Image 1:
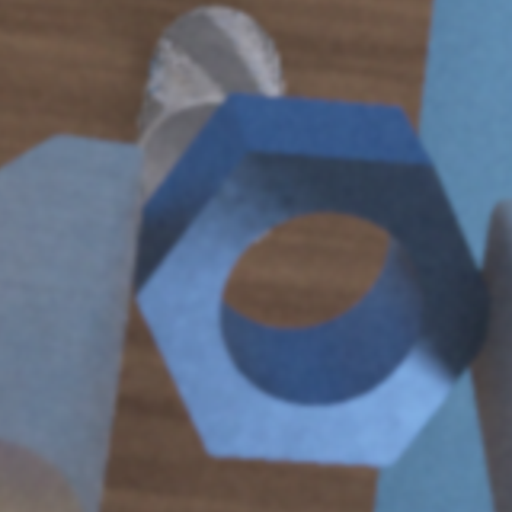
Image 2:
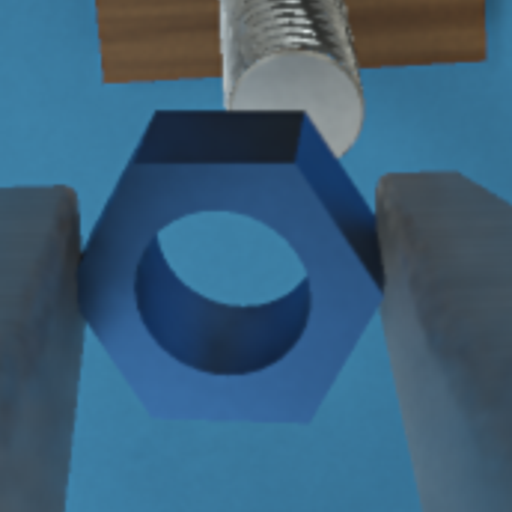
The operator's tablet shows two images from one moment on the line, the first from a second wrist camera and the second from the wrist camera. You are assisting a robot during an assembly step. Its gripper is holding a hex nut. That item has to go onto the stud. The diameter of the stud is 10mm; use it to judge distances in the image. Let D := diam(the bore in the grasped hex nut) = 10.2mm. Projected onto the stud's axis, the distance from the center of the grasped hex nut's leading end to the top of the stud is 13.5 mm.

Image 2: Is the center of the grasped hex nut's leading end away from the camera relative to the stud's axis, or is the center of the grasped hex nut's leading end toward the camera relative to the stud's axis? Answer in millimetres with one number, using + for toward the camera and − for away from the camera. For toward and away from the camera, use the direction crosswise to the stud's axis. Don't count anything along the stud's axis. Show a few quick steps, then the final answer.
Image 2: leading end at (237, 230), stud at (296, 113)
Image 1: leading end at (295, 239), stud at (211, 176)
Let g be the gap along the axis, d the offset away from image 2's camera, and s the offset to the right in image 2
s ≈ -4.6 mm
In image 2 it looks 6.6 mm out along the axis: 0.47 g + 0.88 d + 0.03 s = 6.6
In image 1 it looks 3.1 mm out along the axis: 0.25 g - 0.97 d - 0.05 s = 3.1
Solving: g = 13.4 mm, d = 0.5 mm
Final answer: -0.5

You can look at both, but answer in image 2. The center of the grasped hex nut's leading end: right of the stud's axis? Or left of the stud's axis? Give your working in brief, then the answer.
Leading end at (237, 230), stud at (296, 113)
Gap along the axis ≈ 13.5 mm
Pushed straight on, it lands at (231, 125)
Its miss has a component of 65.6 px left
Scale that way ≈ 14.36 px/mm
Offset = 65.6 / 14.36 = 4.6 mm
Final answer: left

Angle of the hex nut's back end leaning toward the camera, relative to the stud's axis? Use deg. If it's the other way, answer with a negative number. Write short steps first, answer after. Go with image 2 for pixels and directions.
Leading end at (237, 230)
10 mm back along its center line: (218, 306)
If it were straight, that would be at (243, 325)
The difference has a component of 19.1 px toward the camera
At about 15.17 px/mm, that's 19.1 / 15.17 = 1.3 mm
Its back end leans asin(1.3 / 10) = 7° that way, so its leading end points away from the camera
Final answer: 7

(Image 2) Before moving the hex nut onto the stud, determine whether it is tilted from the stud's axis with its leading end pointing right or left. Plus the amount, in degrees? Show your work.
Leading end at (237, 230)
10 mm back along its center line: (218, 306)
If it were straight, that would be at (243, 325)
The difference has a component of 22.5 px left
At about 17.6 px/mm, that's 22.5 / 17.6 = 1.3 mm
Its back end leans asin(1.3 / 10) = 7° that way, so its leading end points right
Final answer: right, 7°
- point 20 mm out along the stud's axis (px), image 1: (208, 277)
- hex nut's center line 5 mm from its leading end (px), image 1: (310, 280)
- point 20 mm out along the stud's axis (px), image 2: (318, 277)
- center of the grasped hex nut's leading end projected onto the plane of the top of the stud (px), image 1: (287, 176)

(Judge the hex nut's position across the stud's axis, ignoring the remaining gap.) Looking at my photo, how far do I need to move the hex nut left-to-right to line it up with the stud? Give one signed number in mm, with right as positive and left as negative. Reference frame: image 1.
-4.6 mm

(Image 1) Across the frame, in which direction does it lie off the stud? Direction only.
right
